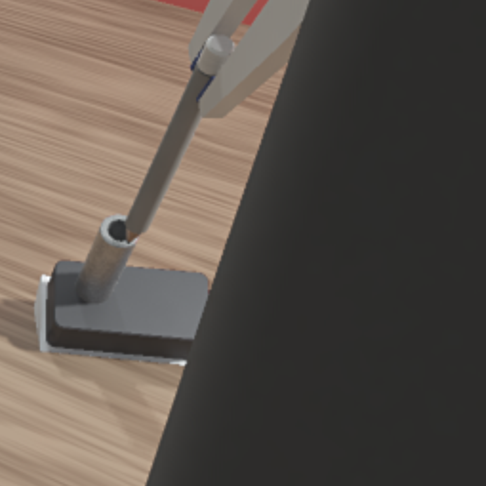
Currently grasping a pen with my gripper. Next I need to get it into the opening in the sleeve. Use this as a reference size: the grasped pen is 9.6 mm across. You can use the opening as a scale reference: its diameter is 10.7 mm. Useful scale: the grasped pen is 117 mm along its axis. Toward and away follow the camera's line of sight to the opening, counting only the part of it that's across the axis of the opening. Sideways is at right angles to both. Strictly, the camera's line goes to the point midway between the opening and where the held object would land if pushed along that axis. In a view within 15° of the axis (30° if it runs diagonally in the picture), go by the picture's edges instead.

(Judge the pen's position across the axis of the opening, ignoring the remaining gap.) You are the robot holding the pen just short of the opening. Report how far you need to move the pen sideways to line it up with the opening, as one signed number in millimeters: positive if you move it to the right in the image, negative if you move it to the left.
-5.0 mm

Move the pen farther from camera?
Yes

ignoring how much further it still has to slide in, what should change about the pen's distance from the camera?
make it farther

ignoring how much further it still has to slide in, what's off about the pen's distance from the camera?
it's too close

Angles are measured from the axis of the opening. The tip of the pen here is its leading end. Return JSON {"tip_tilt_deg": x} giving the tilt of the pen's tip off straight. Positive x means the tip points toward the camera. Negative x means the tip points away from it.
{"tip_tilt_deg": 4}

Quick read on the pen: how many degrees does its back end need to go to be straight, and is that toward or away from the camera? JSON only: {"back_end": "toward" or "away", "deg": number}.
{"back_end": "toward", "deg": 4}
